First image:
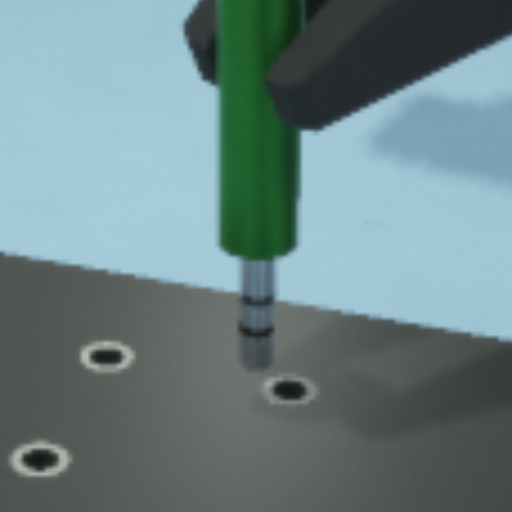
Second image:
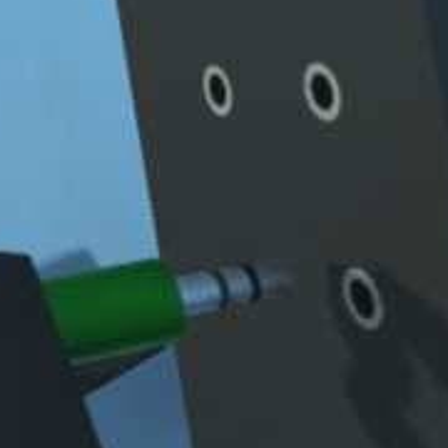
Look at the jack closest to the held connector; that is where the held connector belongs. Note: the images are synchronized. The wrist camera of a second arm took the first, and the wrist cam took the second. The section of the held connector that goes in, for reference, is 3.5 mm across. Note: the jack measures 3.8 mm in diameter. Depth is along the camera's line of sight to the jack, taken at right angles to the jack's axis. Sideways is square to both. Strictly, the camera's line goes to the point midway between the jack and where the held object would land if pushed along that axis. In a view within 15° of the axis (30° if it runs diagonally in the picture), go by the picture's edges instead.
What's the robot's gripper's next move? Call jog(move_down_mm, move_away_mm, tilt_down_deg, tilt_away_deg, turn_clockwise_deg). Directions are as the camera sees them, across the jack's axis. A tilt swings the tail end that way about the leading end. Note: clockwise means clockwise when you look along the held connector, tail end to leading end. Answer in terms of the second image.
jog(3.6, -3.5, 2, 1, 0)
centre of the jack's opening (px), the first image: x=289, y=390
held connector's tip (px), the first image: x=256, y=365
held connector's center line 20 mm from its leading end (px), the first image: x=258, y=185
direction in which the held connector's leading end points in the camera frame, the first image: [0.01, 0.84, 0.54]
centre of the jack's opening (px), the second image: x=362, y=298
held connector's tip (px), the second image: x=286, y=275
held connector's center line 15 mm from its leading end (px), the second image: x=153, y=301
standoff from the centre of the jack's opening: 5.2 mm
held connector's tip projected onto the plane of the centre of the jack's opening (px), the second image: x=330, y=265
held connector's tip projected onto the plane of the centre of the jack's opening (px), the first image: x=254, y=408
